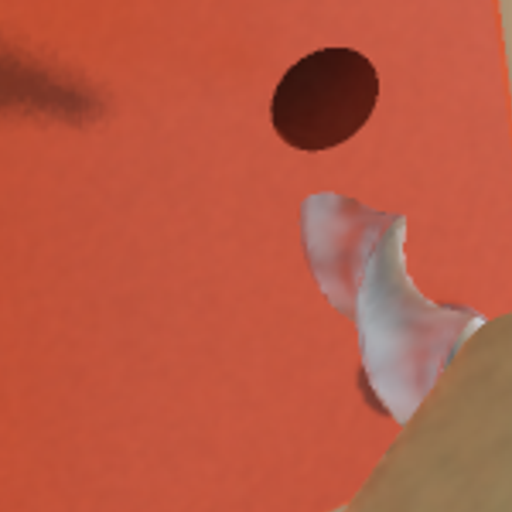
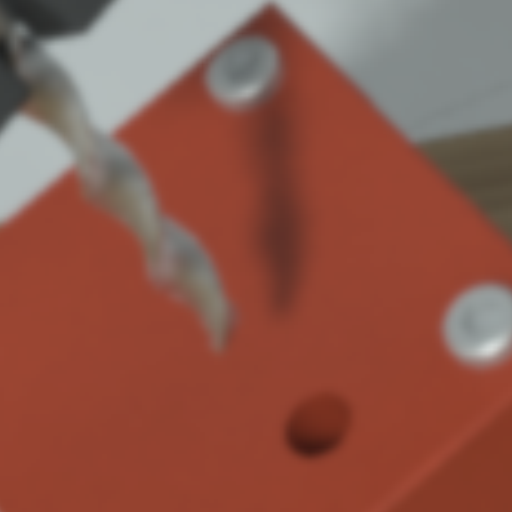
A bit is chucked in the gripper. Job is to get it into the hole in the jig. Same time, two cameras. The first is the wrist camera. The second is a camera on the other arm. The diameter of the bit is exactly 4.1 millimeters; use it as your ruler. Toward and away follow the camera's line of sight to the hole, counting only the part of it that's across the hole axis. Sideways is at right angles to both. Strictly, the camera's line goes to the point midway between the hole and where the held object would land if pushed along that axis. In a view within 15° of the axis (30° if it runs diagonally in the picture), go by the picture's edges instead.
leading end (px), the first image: [341, 218]
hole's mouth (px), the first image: [325, 98]
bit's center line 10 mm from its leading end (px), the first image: [401, 313]
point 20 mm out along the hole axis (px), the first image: [442, 252]
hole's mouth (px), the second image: [318, 424]
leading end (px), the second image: [224, 327]
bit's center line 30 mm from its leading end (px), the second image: [25, 70]
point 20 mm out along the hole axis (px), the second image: [199, 268]
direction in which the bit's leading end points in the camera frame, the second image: [0.38, 0.66, 0.65]
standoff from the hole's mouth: 11.6 mm
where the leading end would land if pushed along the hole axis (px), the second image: [292, 416]
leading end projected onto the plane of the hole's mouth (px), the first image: [283, 131]

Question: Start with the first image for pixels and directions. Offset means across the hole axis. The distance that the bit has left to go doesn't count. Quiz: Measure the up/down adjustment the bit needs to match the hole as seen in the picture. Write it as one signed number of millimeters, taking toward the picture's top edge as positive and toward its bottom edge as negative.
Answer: +1.2 mm

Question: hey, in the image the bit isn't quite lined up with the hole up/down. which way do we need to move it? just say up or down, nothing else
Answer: up
